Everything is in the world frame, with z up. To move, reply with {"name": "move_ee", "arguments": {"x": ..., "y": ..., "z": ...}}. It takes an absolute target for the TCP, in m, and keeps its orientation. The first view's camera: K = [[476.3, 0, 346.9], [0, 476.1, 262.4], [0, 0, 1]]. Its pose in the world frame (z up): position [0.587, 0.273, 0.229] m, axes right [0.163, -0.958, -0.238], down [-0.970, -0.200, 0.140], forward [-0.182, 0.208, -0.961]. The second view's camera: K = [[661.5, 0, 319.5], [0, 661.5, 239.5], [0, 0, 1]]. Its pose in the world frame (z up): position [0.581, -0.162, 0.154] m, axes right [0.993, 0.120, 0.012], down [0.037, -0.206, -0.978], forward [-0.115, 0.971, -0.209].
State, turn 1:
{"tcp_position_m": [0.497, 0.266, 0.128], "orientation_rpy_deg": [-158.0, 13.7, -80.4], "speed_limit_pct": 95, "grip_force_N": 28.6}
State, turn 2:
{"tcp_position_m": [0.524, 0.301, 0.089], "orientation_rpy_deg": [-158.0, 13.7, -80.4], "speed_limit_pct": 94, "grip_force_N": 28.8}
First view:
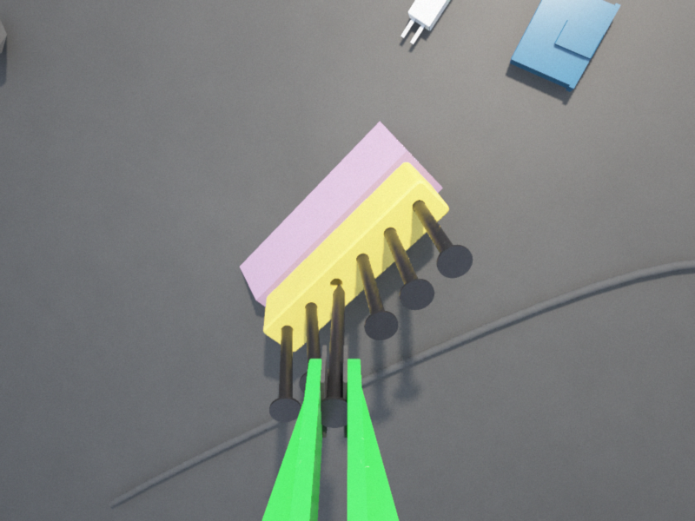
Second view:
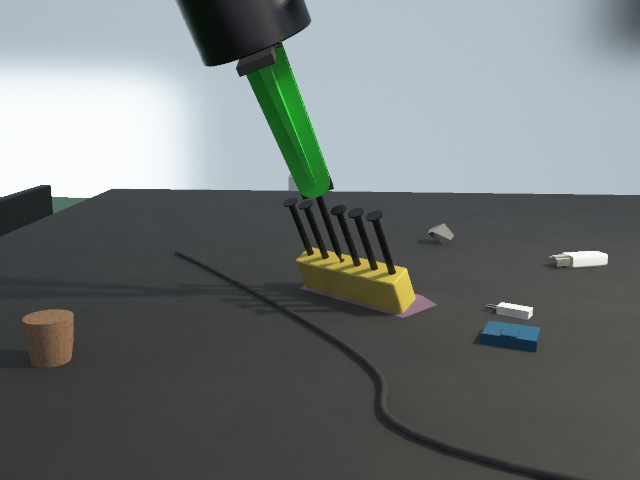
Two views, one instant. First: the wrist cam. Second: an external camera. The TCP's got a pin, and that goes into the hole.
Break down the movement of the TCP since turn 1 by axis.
[0.027, 0.035, -0.039]
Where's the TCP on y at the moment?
0.301
